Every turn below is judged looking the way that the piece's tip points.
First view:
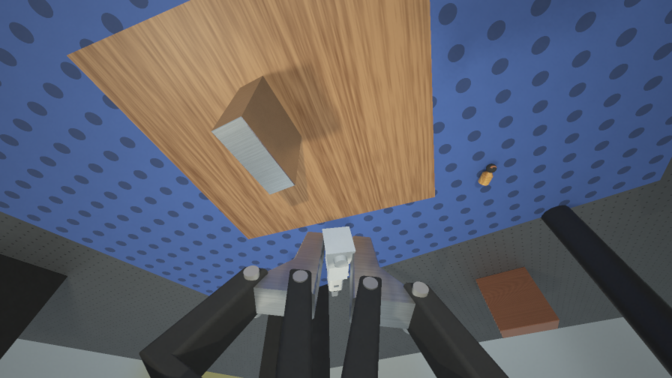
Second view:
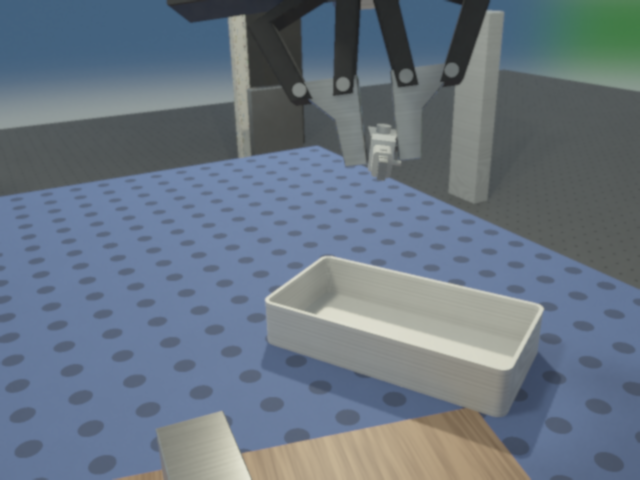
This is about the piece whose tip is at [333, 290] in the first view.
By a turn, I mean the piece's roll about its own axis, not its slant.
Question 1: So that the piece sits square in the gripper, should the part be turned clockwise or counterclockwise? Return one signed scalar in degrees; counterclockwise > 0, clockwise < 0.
-13.8
